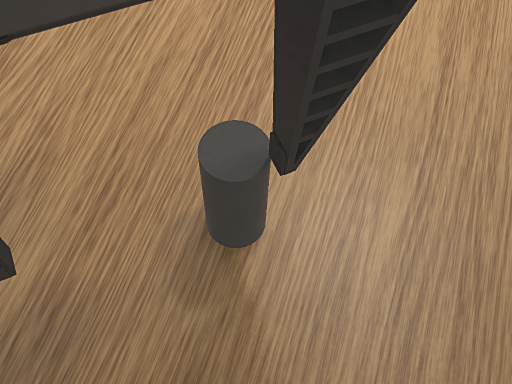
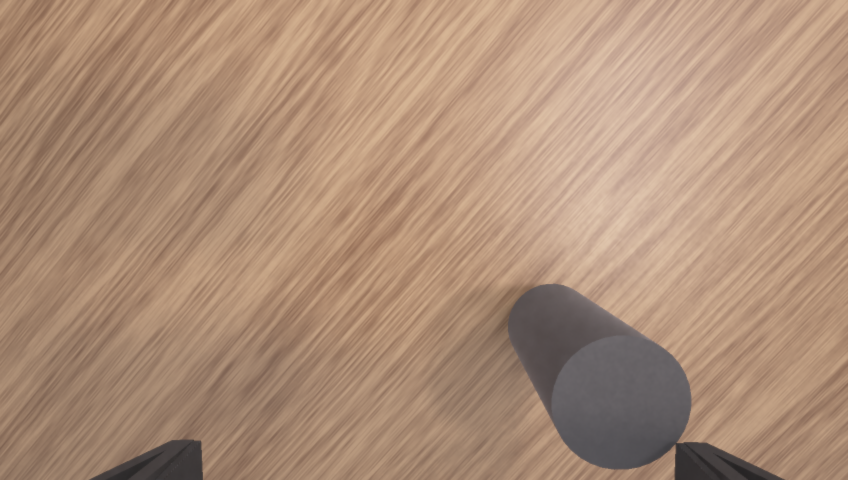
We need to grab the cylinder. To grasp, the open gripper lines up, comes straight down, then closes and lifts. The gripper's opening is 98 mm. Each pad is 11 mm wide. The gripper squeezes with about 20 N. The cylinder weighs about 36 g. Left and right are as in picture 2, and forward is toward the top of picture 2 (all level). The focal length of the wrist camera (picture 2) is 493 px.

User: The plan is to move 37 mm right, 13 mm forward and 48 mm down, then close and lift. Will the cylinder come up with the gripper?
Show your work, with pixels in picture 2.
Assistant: Open fingertips: (395, 339) and (722, 339)
Their height above the table: 15 mm
Way in: clear.
The fingers overlap it by 47 mm from their tips.
Width at the pads: 28 mm
Once gripped, the pads press on it head-on.
Weight: about 36 g
Center of mass: (578, 356), 0 mm horizontally from the middle of where it's gripped
The pads can hold that.
Answer: Yes
